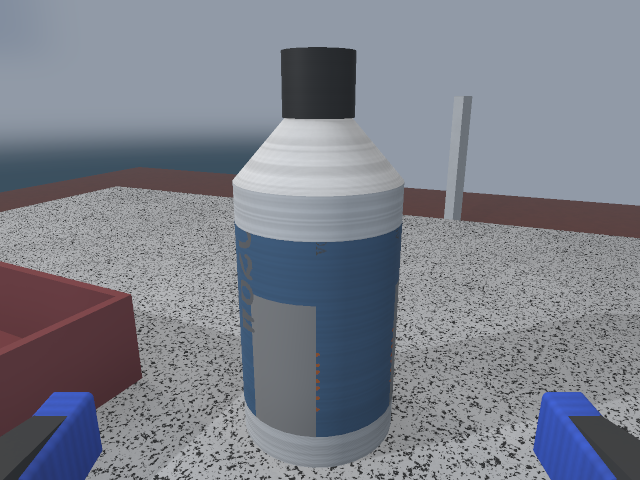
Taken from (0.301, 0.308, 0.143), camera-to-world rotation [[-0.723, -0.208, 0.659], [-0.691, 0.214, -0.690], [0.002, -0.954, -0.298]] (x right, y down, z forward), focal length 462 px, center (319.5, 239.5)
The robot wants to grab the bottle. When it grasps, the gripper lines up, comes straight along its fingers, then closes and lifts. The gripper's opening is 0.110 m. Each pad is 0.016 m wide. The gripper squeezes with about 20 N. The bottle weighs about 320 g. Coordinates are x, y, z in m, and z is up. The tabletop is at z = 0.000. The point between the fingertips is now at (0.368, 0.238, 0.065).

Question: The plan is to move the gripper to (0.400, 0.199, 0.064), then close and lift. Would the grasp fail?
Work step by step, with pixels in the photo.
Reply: Open fingertips: (173, 328) and (483, 328)
Their height above the table: 0.064 m
Way in: clear.
Between the pads: nothing. They close 0.003 m short of it.
Answer: Yes

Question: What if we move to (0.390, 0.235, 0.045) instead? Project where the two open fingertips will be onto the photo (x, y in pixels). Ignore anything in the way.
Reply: (89, 438) and (456, 437)

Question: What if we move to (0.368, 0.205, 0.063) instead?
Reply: (210, 373) and (575, 373)

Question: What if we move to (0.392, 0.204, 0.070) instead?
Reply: (172, 325) and (503, 325)

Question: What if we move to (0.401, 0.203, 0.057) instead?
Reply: (166, 349) and (474, 349)

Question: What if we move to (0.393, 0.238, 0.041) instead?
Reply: (76, 449) and (440, 449)
